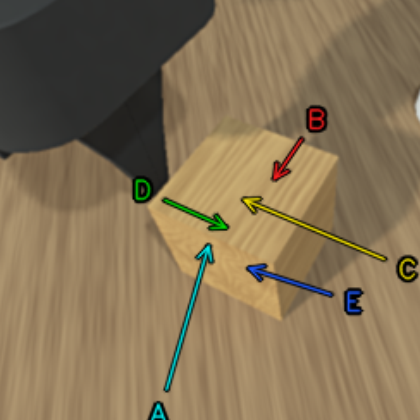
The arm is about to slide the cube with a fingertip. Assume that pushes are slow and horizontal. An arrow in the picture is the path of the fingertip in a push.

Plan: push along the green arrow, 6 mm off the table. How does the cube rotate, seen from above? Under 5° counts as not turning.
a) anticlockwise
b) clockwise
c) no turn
c
